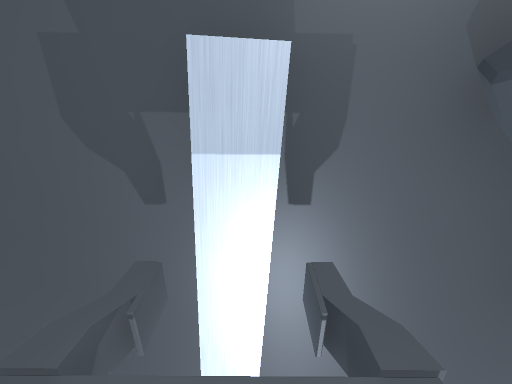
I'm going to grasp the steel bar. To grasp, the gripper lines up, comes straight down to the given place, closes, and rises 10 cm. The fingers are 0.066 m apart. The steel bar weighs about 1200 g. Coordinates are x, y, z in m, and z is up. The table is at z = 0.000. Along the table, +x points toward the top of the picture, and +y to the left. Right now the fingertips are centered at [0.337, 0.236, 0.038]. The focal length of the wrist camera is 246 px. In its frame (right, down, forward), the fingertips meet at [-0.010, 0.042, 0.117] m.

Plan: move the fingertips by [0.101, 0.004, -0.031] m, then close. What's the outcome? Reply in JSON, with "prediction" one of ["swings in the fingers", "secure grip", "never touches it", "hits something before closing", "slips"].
{"prediction": "swings in the fingers"}

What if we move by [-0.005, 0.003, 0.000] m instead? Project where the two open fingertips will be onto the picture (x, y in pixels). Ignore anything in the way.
[159, 288] and [296, 288]

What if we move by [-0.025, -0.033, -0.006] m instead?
[236, 309] and [359, 309]

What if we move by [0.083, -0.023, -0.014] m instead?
[205, 91] and [370, 92]

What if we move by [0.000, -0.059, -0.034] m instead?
[282, 240] and [392, 241]
